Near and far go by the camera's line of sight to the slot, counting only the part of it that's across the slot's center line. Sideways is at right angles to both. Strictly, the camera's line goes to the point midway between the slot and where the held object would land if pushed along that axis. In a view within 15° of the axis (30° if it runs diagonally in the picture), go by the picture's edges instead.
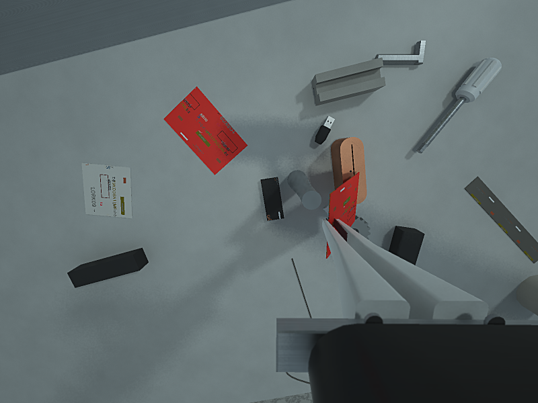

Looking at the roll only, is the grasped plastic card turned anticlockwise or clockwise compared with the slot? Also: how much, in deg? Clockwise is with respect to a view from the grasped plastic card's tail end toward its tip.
Clockwise, 9°
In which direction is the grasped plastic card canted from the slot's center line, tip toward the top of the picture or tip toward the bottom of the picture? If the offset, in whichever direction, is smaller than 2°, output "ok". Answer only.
Up
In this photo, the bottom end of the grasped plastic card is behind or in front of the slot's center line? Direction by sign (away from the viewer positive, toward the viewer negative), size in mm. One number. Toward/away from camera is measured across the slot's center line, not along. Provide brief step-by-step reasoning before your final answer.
Tip at (356, 197), slot at (353, 170)
Gap along the axis ≈ 5.4 mm
Pushed straight in, it lands at (355, 196)
Its miss has a component of 12.8 px away from the viewer
Scale that way ≈ 0.92 px/mm
Offset = 12.8 / 0.92 = 13.9 mm
Answer: 13.9
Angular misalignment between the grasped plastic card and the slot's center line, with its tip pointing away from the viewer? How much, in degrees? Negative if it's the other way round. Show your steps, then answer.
Tip at (356, 197)
50 mm back along its center line: (342, 212)
If it were straight, that would be at (376, 209)
The difference has a component of 25.0 px toward the viewer
At about 1.12 px/mm, that's 25.0 / 1.12 = 22.3 mm
Its tail end leans asin(22.3 / 50) = 26° that way, so its tip points away from the viewer
Answer: 26
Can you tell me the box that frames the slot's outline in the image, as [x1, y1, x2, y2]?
[351, 145, 356, 194]
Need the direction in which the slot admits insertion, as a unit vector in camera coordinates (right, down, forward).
[0.00, -0.22, 0.98]
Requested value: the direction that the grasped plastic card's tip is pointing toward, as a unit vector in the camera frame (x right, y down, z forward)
[0.53, -0.28, 0.80]
